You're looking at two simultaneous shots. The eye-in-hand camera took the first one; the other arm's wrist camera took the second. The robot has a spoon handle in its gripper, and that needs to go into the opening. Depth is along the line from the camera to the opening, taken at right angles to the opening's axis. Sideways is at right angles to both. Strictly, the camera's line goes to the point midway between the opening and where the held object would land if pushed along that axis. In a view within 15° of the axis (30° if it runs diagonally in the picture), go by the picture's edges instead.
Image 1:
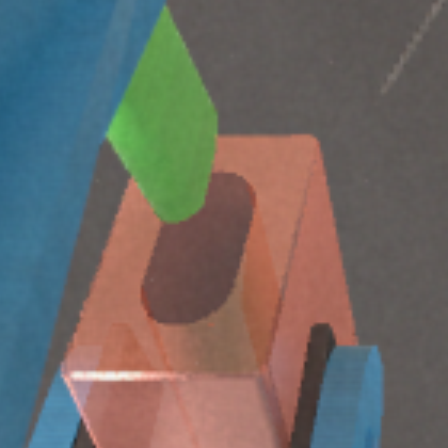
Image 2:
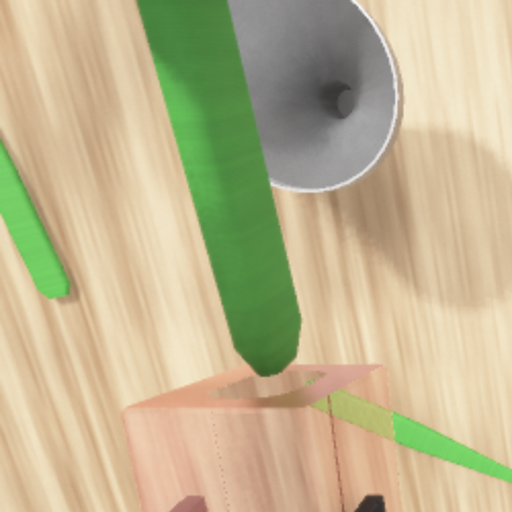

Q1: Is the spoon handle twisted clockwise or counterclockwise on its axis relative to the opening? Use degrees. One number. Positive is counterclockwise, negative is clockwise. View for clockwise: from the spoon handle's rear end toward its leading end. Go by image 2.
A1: 0
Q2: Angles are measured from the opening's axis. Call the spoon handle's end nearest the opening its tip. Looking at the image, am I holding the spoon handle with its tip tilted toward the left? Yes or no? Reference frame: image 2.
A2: No
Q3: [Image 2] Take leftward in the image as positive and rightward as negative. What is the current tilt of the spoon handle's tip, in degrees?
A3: -5°
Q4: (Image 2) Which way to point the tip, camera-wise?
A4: Toward the camera.
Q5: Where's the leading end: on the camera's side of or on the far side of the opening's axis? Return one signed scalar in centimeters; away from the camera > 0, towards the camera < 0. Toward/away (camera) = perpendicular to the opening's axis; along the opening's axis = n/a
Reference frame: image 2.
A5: 0.71
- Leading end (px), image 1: (196, 178)
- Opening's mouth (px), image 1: (200, 244)
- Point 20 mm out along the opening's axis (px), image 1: (160, 111)
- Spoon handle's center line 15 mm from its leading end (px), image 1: (158, 108)
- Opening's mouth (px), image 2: (270, 383)
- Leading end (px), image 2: (277, 364)
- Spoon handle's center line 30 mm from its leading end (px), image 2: (206, 84)
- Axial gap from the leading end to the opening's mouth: 0.09 cm
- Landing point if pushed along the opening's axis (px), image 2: (278, 372)
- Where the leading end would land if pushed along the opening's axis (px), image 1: (198, 184)
